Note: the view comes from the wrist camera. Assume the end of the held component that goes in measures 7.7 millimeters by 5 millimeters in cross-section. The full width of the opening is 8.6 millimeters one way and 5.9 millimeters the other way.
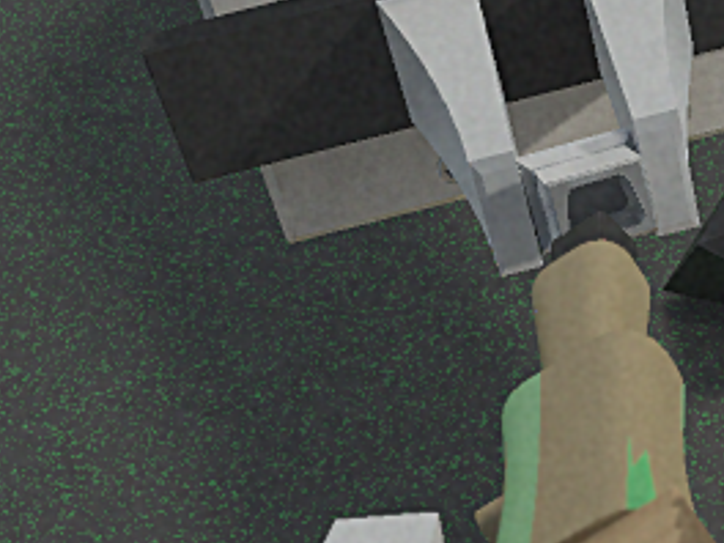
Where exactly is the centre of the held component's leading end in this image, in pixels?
(590, 246)
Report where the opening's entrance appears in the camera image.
(602, 207)
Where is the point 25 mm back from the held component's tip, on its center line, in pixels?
(591, 332)
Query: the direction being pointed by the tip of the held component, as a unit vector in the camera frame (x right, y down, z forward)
[-0.01, -0.38, 0.92]
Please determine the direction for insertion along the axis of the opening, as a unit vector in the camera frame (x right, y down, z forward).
[-0.10, -0.24, 0.97]
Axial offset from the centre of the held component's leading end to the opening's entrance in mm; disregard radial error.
Can't tell exactly when looking along the axis: about 28 to 48 mm. A look from the side would settle it.
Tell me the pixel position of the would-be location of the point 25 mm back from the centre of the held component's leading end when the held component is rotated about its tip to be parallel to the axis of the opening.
(621, 285)
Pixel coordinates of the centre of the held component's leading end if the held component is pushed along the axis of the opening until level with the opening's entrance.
(562, 212)
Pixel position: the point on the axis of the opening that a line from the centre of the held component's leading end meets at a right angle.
(637, 240)
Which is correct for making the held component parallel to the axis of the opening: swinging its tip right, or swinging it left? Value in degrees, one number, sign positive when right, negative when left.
-5
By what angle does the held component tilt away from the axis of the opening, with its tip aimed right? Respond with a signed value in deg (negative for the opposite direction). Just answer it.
5
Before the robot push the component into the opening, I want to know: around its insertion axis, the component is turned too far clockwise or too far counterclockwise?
Too far counterclockwise
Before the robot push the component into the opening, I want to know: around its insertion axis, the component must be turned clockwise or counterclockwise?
Clockwise
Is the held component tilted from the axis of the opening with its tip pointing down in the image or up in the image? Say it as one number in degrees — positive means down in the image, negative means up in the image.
-9
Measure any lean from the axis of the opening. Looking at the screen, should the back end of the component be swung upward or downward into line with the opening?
upward
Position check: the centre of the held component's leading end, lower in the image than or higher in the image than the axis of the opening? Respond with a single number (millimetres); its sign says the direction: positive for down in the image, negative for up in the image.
0.5
